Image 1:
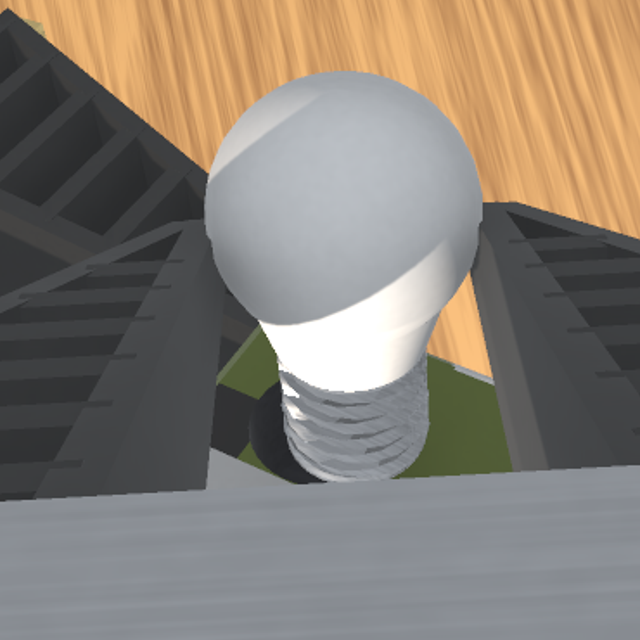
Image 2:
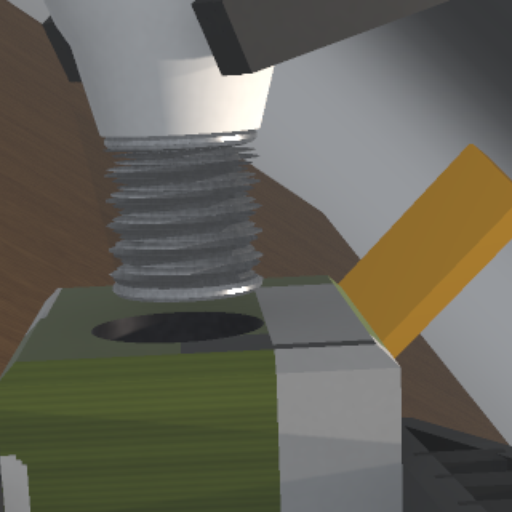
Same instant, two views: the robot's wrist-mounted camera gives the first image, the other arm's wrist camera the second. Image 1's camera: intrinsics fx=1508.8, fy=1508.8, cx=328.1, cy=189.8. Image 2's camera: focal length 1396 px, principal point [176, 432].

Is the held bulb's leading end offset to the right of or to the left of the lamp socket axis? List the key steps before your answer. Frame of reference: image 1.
Leading end at [356, 431], lamp socket at [325, 424]
Gap along the axis ≈ 2.1 mm
Pushed straight in, it lands at [357, 448]
Its miss has a component of 31.0 px to the right
Scale that way ≈ 11.91 px/mm
Offset = 31.0 / 11.91 = 2.6 mm
=> right
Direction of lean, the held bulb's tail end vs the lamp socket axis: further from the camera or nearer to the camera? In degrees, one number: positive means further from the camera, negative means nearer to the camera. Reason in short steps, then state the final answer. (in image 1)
If it were straight, the held bulb would be seen about 39° from end-on
It's seen about 39° from end-on
Its tail end leans 39 - 39 = 0°
=> 0
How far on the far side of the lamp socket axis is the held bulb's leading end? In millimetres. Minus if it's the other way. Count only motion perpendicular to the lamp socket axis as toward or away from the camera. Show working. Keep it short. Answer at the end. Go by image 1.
Image 1: leading end at [356, 431], lamp socket at [325, 424]
Image 2: leading end at [187, 290], lamp socket at [177, 326]
Let g be the gap along the axis, d the offset away from image 1's camera, and s the offset to the right in image 1
s ≈ 2.6 mm
In image 1 it looks -0.8 mm out along the axis: 0.64 g + 0.77 d - 0.01 s = -0.8
In image 2 it looks 2.7 mm out along the axis: 0.98 g - 0.09 d + 0.15 s = 2.7
Solving: g = 2.1 mm, d = -2.8 mm
=> -2.8
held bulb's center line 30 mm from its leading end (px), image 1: [340, 154]
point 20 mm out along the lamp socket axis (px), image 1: [311, 255]
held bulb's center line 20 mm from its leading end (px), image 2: [174, 20]
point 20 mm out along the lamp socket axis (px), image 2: [163, 50]
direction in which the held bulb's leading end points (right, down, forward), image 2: [0.05, 0.97, 0.25]
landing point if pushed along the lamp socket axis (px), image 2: [189, 317]
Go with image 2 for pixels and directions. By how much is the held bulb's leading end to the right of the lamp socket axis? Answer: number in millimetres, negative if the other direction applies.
0.9
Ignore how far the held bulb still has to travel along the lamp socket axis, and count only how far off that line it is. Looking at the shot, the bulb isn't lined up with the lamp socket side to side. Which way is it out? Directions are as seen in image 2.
Right
